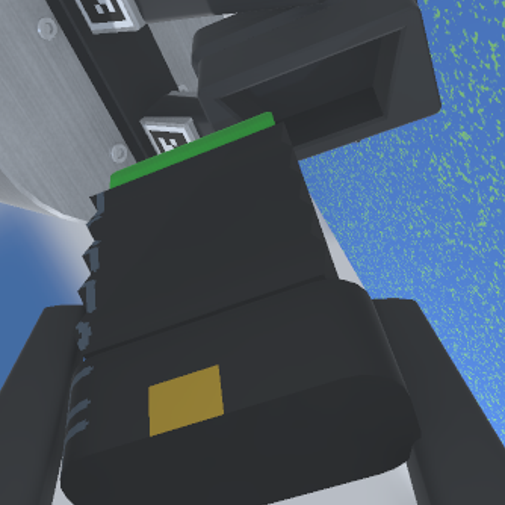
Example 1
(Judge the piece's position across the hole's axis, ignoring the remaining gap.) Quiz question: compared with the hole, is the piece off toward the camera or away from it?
Away from it
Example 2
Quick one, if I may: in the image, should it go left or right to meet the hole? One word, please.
right
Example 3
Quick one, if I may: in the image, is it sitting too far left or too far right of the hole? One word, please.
left
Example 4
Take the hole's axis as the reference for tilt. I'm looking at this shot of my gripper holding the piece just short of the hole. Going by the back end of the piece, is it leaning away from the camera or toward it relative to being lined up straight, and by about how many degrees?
Toward the camera, 2°
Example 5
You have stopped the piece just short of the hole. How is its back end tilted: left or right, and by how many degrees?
Right, 5°
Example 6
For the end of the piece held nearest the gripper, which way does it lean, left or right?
right
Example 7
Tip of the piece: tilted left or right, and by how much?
Left by 5°
